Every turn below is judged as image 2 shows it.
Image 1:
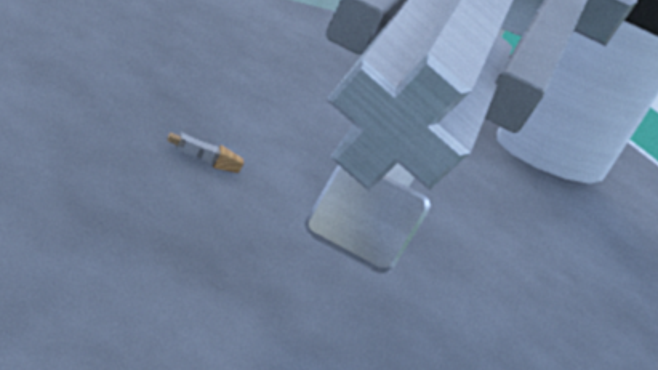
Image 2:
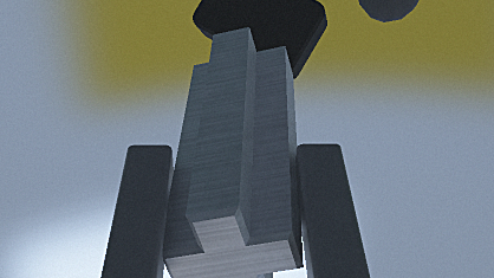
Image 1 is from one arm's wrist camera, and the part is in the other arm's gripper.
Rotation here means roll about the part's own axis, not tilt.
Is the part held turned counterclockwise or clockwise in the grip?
Counterclockwise
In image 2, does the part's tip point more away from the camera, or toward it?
Away
